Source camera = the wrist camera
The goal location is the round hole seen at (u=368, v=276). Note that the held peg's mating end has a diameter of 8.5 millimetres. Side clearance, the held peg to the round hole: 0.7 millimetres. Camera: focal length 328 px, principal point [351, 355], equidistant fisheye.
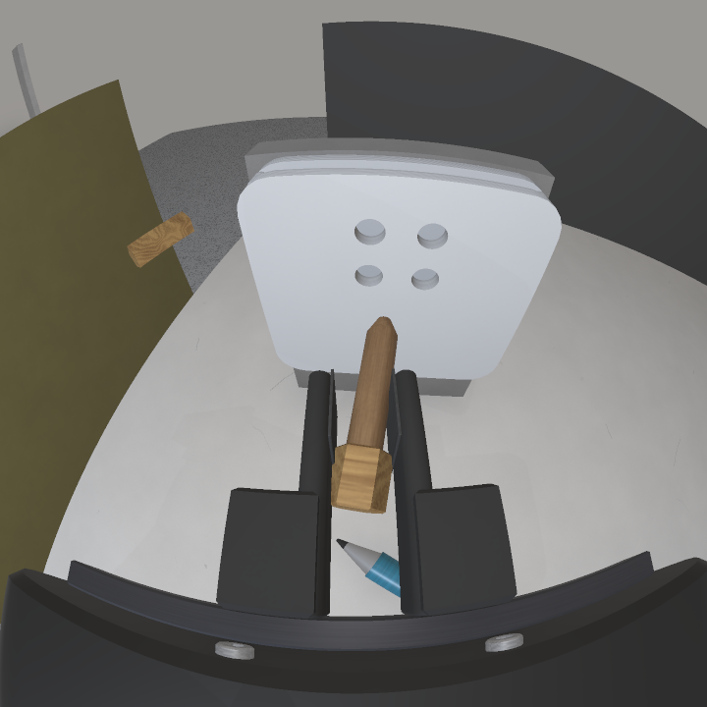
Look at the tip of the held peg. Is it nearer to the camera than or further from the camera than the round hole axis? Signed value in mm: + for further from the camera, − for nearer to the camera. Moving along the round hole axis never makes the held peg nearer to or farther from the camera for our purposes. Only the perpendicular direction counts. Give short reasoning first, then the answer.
Tip at [384, 320], round hole at [368, 276]
Gap along the axis ≈ 27.4 mm
Pushed straight in, it lands at [385, 261]
Its miss has a component of 14.9 px nearer to the camera
Scale that way ≈ 2.27 px/mm
Offset = 14.9 / 2.27 = 6.6 mm
Answer: -6.6
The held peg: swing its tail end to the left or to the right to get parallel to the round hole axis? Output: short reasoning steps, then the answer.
Tip at [384, 320]
50 mm back along its center line: [354, 507]
If it were straight, that would be at [376, 506]
The difference has a component of 21.9 px to the left
At about 4.81 px/mm, that's 21.9 / 4.81 = 4.6 mm
Its tail end leans asin(4.6 / 50) = 5° that way, so its tip points to the right
Answer: right
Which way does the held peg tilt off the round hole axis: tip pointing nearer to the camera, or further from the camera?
nearer
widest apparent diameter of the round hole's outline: 28 px
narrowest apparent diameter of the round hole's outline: 21 px
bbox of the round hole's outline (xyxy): [354, 264, 382, 286]
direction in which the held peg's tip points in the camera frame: [0.17, -0.85, 0.50]
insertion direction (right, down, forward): [0.08, -0.80, 0.60]
